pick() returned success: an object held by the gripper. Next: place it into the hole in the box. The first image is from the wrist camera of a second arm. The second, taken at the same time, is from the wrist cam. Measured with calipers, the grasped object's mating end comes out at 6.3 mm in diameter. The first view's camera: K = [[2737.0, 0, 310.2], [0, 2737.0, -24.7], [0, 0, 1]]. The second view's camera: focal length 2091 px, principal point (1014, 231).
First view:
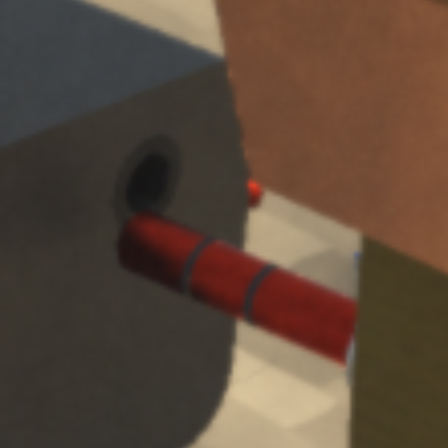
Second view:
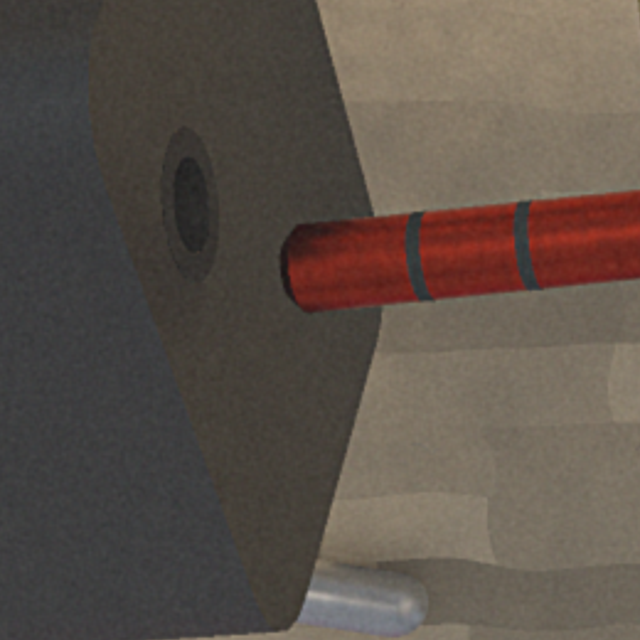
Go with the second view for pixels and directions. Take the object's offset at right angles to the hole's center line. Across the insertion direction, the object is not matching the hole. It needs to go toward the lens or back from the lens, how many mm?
Toward the lens, 5.8 mm.
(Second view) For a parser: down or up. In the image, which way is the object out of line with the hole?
down
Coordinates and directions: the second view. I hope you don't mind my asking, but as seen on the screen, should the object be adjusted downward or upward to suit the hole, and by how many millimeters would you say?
Upward, 4.9 mm
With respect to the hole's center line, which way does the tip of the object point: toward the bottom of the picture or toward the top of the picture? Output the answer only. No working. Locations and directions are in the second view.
down
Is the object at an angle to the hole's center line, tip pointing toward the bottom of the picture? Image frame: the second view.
yes
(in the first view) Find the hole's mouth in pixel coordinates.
(147, 183)
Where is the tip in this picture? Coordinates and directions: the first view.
(130, 236)
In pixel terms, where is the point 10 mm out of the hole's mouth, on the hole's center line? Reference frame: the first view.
(222, 217)
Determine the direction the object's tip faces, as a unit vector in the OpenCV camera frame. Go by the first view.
[-0.81, -0.29, 0.52]
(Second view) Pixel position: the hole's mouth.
(191, 205)
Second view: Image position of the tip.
(290, 270)
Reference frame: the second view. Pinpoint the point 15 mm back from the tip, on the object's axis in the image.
(503, 248)
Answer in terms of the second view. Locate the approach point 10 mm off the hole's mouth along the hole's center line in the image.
(340, 195)
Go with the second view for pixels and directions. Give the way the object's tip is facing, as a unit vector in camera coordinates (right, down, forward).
[-0.99, 0.10, -0.01]
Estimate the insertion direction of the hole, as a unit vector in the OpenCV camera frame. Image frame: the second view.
[-1.00, 0.07, -0.03]
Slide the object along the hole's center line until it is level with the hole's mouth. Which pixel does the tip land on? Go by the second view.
(226, 274)
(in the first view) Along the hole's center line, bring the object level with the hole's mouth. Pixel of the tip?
(97, 221)
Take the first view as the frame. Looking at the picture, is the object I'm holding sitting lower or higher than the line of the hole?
lower
